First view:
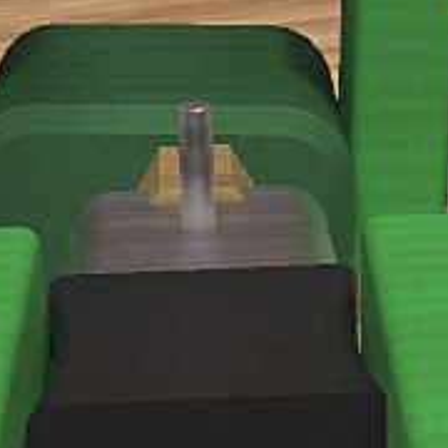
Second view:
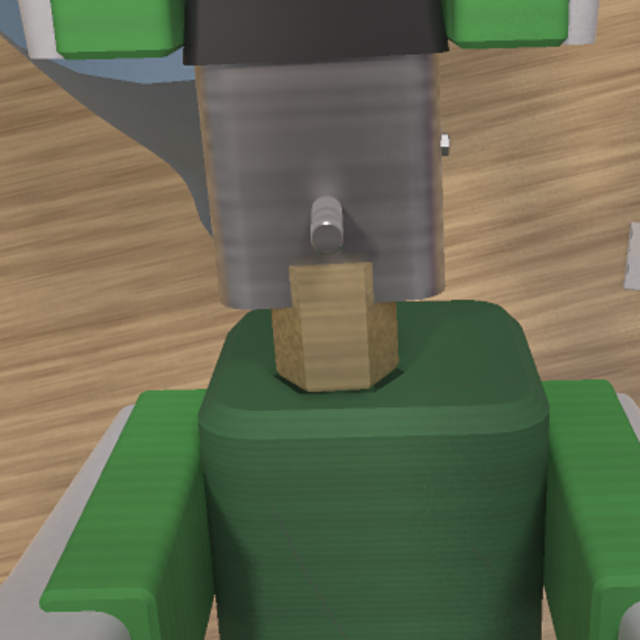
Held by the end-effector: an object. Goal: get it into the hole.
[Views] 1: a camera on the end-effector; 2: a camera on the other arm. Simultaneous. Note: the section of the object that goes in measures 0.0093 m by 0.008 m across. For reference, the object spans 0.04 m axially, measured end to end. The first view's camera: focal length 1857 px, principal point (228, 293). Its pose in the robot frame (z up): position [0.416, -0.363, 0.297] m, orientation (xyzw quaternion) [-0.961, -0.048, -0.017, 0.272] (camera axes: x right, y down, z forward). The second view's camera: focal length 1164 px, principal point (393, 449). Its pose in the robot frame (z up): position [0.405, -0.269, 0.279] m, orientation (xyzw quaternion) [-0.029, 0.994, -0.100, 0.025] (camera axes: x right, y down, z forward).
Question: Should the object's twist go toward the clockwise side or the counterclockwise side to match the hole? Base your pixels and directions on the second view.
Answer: clockwise
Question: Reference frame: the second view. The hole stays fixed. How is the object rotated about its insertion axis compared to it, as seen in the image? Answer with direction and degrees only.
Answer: counterclockwise 2 degrees
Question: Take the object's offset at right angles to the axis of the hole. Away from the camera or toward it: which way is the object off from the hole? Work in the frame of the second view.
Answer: toward
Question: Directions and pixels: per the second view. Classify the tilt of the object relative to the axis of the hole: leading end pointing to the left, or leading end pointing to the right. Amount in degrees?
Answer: 1° right
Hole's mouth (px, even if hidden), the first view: (197, 243)
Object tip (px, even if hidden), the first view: (196, 200)
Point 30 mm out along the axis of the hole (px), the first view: (196, 441)
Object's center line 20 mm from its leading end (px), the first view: (203, 313)
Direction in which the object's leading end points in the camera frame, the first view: [-0.04, -0.37, 0.93]
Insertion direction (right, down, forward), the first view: [-0.01, -0.38, 0.92]
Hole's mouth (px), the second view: (339, 370)
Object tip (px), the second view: (338, 371)
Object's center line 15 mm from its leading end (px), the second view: (324, 172)
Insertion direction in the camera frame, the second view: [0.02, 0.91, 0.41]
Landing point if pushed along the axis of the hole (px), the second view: (338, 387)
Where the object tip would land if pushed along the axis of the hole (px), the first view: (196, 193)
